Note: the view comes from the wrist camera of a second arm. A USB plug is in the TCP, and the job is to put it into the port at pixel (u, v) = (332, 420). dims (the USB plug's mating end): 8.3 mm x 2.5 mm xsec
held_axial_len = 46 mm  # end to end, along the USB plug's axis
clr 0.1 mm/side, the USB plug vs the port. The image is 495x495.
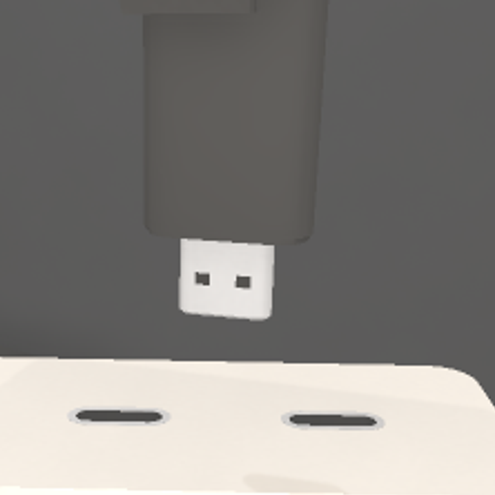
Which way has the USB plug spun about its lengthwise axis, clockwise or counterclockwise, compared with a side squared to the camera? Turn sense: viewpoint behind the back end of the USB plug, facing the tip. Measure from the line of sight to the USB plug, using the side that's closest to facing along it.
clockwise
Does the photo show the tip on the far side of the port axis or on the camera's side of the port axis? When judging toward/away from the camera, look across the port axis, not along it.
camera's side
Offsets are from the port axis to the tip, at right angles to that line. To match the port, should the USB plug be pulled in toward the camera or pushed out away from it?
Pushed out
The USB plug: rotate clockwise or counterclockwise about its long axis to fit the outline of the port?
counterclockwise
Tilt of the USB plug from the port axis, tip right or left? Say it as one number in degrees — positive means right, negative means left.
0.3
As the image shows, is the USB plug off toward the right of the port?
No
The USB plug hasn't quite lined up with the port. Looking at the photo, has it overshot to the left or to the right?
It has overshot to the left.
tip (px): (225, 313)
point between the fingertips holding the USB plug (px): (206, 10)
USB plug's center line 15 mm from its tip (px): (230, 138)
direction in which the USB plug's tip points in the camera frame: [-0.01, 0.92, 0.40]
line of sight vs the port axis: 66.6°
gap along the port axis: 11.9 mm
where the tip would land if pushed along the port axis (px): (220, 435)
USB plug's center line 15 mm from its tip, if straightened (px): (230, 139)
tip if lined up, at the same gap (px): (342, 302)
